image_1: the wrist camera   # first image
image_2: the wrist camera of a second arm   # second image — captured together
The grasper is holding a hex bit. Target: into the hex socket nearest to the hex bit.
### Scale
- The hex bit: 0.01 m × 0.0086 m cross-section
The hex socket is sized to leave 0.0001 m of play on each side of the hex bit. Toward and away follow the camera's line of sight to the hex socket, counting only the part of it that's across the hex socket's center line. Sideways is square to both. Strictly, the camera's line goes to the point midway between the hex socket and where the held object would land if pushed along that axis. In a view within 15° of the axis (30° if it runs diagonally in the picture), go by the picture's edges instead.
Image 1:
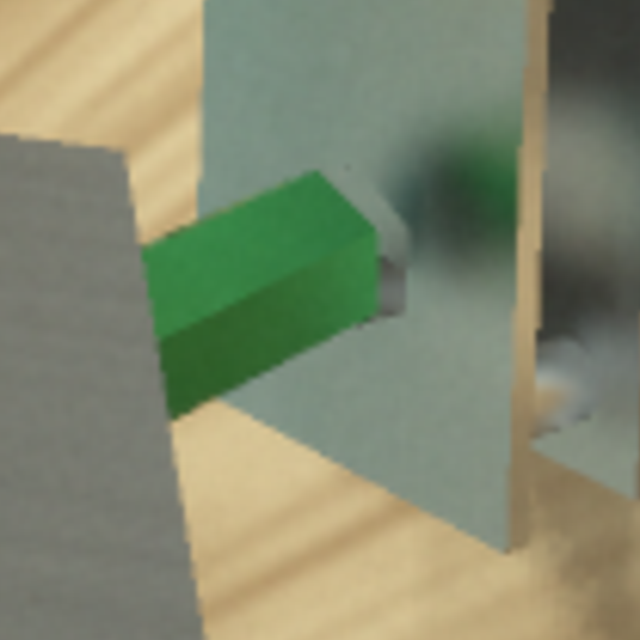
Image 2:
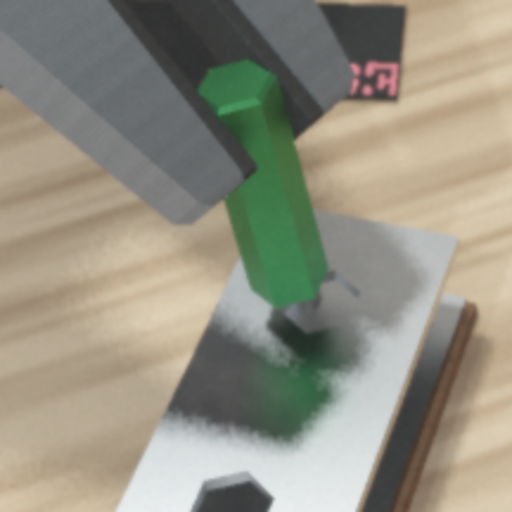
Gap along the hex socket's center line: 5.1 mm
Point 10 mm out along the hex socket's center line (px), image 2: [309, 247]
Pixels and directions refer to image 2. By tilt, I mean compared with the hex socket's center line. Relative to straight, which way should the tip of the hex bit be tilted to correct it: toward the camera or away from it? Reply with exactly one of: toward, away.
away
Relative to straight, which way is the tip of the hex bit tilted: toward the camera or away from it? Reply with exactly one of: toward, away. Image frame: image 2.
toward
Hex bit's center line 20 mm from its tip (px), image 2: [255, 159]
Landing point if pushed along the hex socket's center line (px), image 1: [384, 229]
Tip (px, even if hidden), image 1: [325, 246]
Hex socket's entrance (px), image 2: [320, 301]
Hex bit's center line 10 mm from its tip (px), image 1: [216, 300]
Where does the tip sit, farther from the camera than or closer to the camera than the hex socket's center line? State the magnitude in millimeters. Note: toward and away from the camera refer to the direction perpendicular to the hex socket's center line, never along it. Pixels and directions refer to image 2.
0.5 mm closer
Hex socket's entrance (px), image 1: [353, 246]
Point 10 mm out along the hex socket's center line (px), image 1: [235, 281]
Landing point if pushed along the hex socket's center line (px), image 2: [296, 309]
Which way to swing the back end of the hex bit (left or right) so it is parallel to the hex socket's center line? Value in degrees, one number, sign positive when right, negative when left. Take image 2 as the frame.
3
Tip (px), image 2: [290, 282]
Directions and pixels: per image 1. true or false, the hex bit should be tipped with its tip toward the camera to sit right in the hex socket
true
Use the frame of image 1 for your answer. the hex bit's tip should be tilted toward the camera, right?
yes
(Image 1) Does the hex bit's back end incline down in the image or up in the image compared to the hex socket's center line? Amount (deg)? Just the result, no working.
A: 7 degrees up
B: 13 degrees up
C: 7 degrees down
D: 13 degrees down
C
